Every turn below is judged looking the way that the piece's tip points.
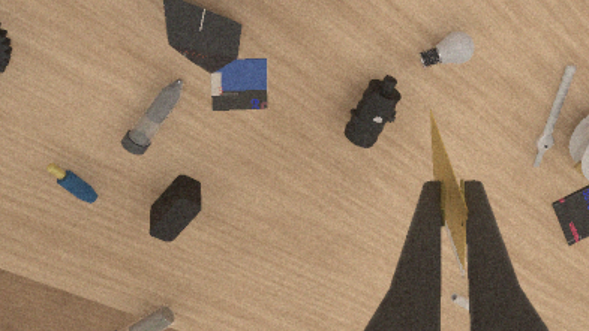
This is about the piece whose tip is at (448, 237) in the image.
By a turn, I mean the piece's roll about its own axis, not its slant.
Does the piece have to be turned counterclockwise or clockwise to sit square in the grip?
clockwise
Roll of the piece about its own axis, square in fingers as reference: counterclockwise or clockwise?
counterclockwise
